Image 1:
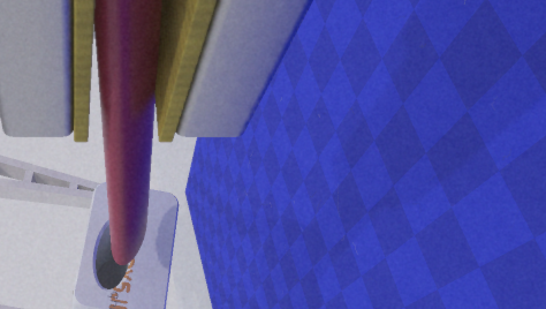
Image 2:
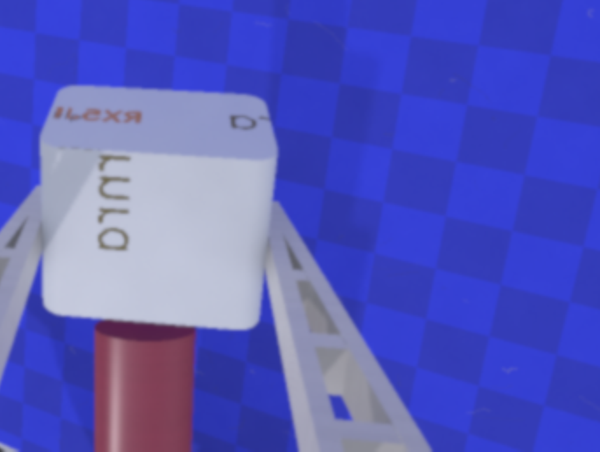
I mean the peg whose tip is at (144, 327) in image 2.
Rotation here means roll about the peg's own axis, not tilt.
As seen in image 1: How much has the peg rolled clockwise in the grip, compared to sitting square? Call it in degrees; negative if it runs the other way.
15
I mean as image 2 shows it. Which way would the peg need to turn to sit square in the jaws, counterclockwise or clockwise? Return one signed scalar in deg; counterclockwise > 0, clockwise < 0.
-15
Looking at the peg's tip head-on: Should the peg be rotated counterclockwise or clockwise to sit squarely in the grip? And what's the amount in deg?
Clockwise, 15°
